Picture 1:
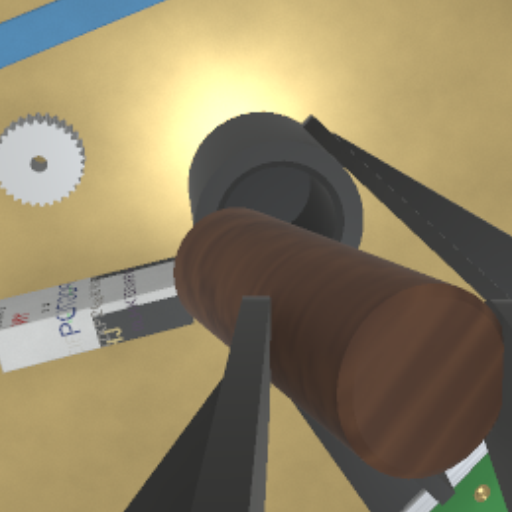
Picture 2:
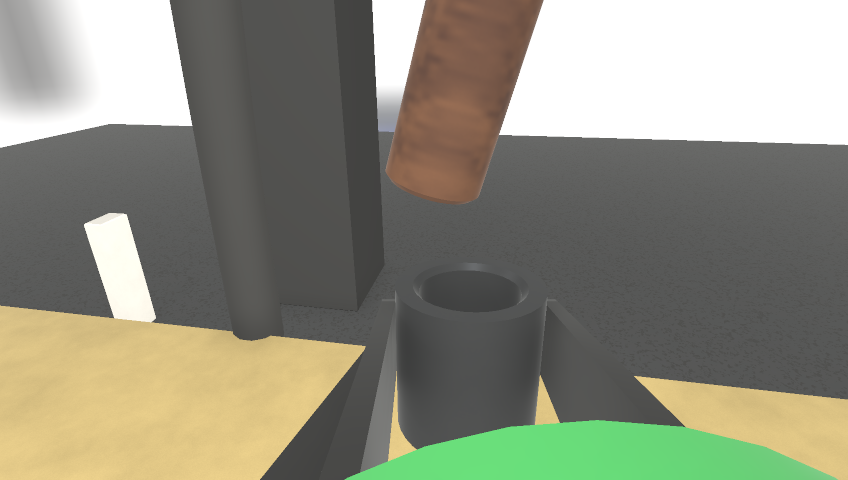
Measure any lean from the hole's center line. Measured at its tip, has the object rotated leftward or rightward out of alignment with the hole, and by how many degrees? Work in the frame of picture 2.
Leftward, 15°
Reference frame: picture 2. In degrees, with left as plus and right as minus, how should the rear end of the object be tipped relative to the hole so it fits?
+15°
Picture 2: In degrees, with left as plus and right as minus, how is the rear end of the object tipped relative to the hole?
-15°
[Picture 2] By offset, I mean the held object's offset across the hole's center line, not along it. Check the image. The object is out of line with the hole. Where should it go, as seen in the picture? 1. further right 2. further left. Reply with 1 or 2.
1
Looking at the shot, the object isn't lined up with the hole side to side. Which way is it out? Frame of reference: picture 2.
Left
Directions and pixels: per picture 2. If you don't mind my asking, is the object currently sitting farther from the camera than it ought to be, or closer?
farther
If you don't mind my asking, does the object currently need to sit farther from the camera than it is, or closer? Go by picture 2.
closer
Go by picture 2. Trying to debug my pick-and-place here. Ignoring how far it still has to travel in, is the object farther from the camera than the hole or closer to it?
Farther
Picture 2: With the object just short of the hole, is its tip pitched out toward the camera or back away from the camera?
Back away from the camera
